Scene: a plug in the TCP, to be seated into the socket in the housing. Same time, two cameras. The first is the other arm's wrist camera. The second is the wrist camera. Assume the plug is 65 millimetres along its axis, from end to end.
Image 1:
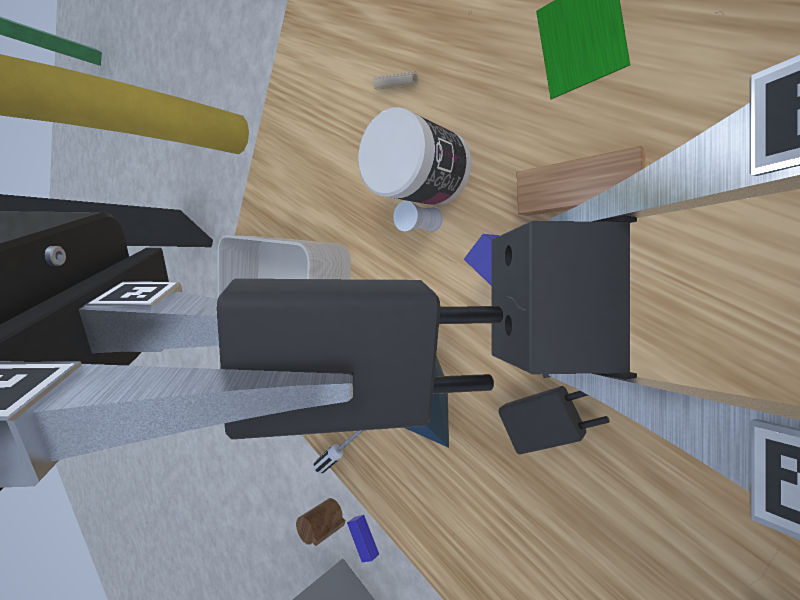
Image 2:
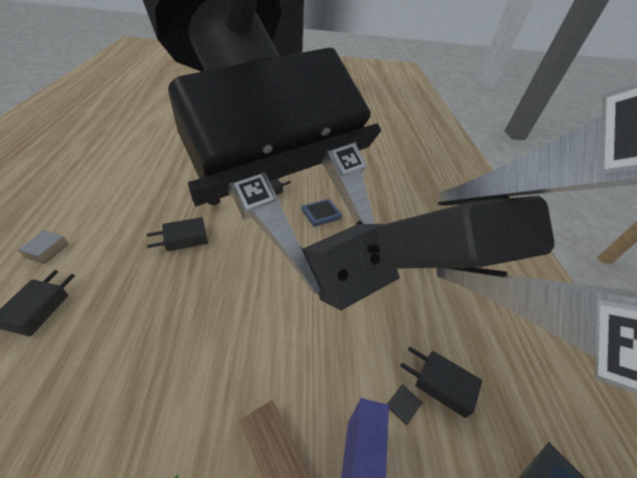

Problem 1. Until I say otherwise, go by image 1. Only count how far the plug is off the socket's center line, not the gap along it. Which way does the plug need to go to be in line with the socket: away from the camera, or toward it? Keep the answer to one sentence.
It needs to go away from the camera.
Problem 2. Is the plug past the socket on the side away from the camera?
No
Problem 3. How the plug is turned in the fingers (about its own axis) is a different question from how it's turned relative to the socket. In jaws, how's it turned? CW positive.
-7°
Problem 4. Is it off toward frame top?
No
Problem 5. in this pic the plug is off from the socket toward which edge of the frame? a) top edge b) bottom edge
b
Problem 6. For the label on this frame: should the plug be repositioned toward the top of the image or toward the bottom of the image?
Top
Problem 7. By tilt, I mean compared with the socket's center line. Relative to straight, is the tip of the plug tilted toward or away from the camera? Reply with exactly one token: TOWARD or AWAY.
AWAY
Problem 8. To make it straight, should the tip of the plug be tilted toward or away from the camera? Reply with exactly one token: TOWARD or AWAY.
TOWARD
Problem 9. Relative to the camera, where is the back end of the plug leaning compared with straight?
Toward the camera
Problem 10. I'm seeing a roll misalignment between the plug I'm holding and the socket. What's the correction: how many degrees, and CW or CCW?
16° CCW
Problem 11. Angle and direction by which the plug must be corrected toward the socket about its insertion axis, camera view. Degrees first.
16° counterclockwise
